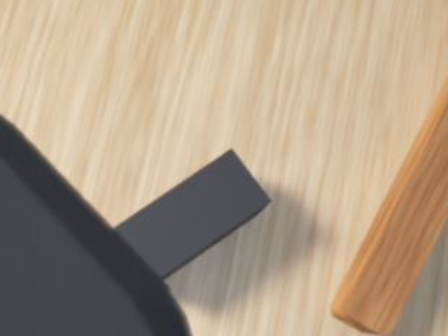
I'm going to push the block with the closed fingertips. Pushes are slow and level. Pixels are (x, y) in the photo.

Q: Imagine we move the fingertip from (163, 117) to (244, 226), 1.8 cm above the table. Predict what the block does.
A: It slides, and turns clockwise by about 55° (seen from above).
